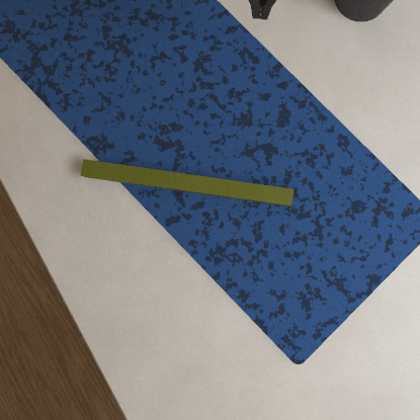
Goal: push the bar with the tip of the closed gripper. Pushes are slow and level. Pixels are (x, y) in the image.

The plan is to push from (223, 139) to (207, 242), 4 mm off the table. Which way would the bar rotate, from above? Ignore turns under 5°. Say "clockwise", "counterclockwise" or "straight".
clockwise
